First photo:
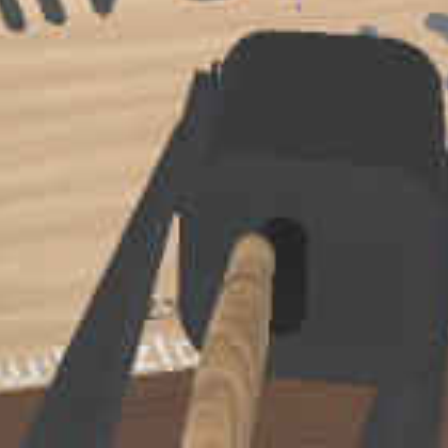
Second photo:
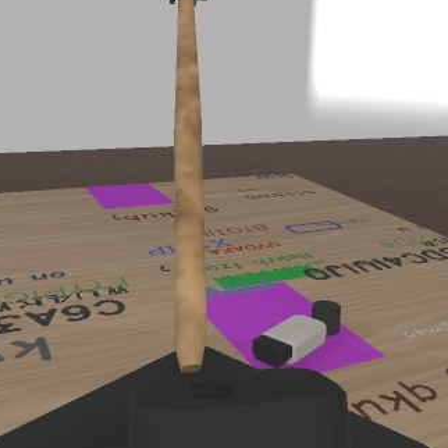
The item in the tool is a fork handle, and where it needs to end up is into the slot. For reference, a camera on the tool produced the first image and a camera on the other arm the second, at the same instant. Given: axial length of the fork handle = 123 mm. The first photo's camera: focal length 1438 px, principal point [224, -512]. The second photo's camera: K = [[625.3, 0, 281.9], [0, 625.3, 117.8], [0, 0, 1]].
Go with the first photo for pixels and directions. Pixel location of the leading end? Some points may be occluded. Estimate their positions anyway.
[252, 288]

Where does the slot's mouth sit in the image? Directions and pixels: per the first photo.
[281, 276]

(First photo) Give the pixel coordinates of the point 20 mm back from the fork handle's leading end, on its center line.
[240, 339]

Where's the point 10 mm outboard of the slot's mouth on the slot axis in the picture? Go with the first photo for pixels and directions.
[273, 328]

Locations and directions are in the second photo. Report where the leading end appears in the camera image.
[190, 368]

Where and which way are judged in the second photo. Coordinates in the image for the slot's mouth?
[211, 389]

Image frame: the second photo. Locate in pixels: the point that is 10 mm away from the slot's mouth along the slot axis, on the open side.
[209, 320]

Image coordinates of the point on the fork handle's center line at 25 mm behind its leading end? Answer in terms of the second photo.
[188, 212]

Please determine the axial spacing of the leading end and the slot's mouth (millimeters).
3.2

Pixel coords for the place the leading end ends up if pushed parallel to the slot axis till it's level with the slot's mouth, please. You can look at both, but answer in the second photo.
[191, 391]

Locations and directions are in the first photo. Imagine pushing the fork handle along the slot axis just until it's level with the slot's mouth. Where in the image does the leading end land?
[255, 272]

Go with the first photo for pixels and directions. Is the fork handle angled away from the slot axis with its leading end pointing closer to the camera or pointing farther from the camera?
farther

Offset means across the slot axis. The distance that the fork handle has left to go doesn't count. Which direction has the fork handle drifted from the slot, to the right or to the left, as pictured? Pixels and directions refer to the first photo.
It has drifted to the left.

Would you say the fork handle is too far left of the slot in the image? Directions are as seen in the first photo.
Yes

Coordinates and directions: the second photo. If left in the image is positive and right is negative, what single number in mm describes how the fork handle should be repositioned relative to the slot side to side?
-3.0 mm

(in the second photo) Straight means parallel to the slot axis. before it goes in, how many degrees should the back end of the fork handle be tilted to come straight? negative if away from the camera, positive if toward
+17°

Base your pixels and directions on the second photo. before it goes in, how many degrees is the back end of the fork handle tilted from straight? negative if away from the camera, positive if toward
-17°

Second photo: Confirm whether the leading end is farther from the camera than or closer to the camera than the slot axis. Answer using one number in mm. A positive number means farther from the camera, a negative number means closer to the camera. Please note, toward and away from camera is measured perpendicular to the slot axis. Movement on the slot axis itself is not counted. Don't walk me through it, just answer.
-0.1
